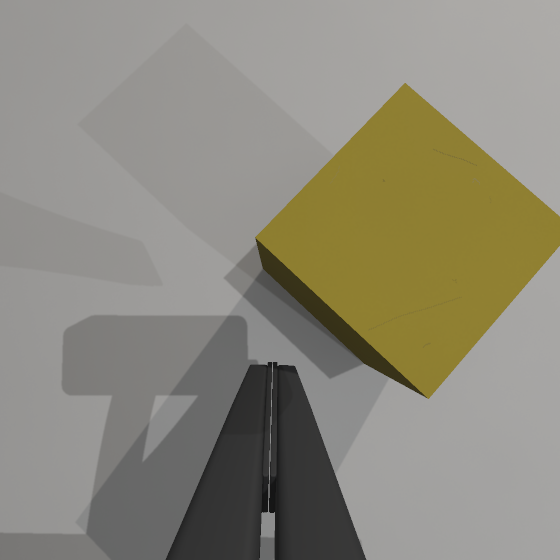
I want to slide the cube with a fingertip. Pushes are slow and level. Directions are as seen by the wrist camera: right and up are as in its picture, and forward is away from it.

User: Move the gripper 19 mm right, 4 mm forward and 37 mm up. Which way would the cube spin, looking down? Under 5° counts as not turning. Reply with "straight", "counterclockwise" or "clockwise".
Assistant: clockwise

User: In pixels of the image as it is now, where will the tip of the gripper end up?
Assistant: [336, 250]

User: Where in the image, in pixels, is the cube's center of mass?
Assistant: [380, 253]
